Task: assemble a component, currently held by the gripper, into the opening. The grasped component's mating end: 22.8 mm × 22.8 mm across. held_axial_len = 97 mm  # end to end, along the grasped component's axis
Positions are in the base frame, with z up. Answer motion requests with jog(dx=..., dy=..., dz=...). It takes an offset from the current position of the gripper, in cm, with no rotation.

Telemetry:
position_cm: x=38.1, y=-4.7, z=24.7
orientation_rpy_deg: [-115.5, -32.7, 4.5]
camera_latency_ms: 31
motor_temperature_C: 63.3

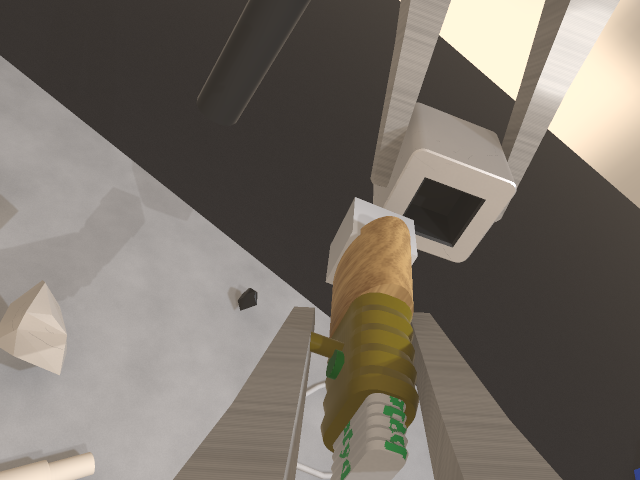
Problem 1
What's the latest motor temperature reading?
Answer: 63.3 C

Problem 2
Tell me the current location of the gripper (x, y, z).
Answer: x=38.1, y=-4.7, z=24.7
